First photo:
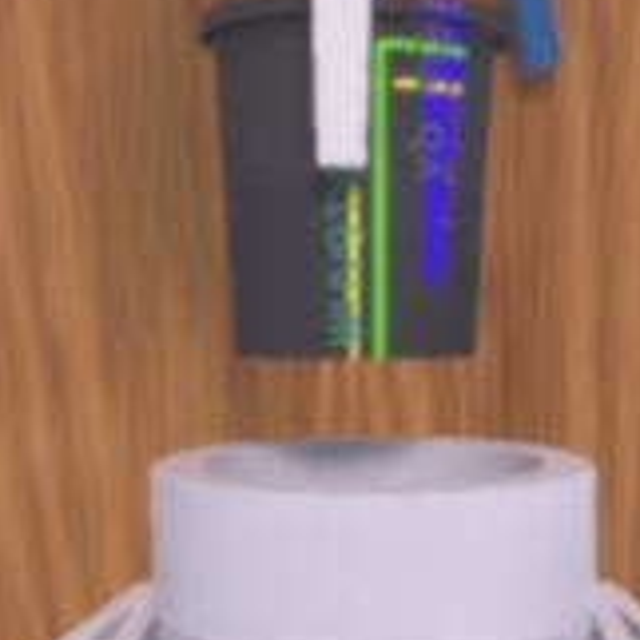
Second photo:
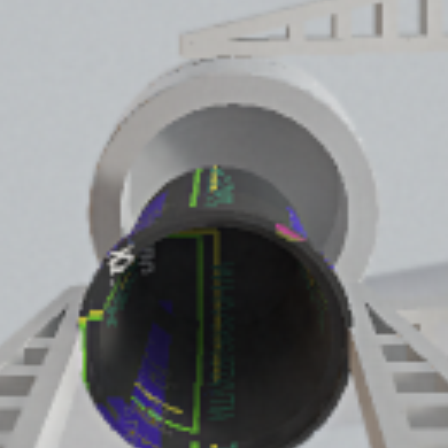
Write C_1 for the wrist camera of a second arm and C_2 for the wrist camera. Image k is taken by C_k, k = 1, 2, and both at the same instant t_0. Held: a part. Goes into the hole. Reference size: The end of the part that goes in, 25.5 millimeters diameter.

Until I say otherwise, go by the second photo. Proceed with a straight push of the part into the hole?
Yes. It's lined up and straight, so push it straight in.
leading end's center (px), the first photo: (355, 354)
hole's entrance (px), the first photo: (373, 460)
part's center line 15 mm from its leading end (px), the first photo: (355, 211)
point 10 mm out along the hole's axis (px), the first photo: (373, 365)
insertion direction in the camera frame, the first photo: [0.00, 1.00, 0.08]
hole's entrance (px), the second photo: (234, 216)
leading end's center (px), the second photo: (218, 250)
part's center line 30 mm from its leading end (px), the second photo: (216, 330)
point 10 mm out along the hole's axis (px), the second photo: (234, 235)
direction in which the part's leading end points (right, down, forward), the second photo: [0.01, -0.18, 0.98]
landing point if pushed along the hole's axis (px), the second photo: (219, 228)
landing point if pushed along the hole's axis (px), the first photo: (355, 457)
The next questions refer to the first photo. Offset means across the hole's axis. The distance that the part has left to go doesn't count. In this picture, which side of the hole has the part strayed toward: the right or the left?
It has strayed toward the left.
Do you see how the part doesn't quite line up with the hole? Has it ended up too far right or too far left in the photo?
It's ended up too far left.
